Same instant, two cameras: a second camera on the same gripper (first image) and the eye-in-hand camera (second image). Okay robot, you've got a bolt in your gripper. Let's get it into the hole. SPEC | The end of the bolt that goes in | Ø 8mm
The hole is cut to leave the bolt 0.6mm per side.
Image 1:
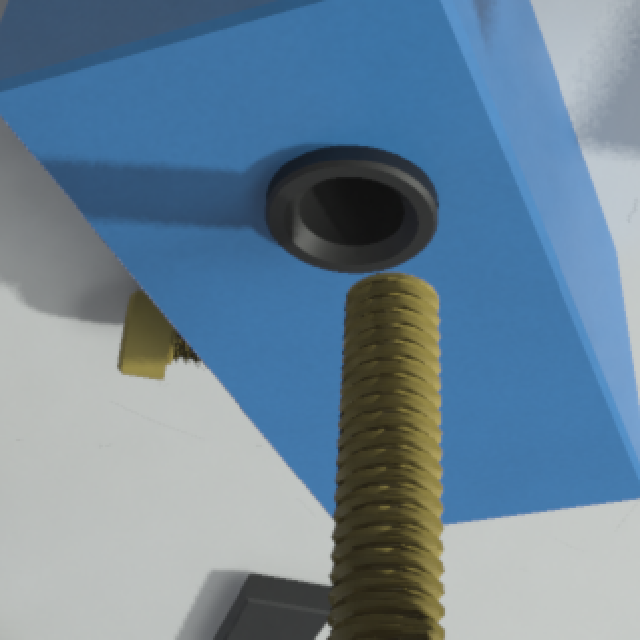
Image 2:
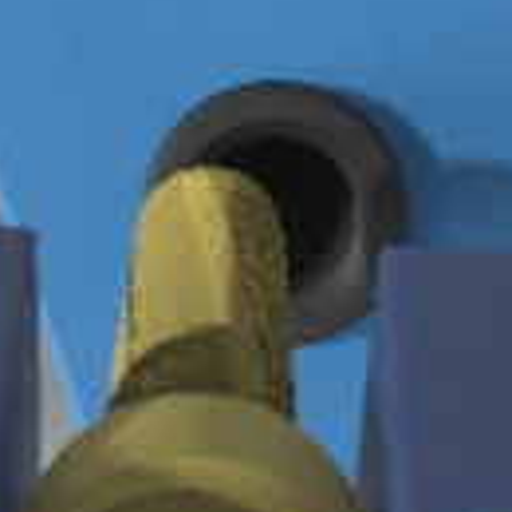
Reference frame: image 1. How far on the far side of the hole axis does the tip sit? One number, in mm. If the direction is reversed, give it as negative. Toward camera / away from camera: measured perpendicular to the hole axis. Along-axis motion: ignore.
1
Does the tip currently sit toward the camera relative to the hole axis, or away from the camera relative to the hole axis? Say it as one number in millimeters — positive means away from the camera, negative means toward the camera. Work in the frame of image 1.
1
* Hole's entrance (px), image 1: (351, 222)
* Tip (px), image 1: (392, 299)
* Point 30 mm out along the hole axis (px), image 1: (334, 557)
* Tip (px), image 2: (209, 239)
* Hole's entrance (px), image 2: (275, 222)
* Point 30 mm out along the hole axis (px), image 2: (285, 393)
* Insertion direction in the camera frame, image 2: [0.00, -0.37, 0.93]
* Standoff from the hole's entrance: 7 mm
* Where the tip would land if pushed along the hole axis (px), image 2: (211, 205)
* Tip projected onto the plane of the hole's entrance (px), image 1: (393, 229)
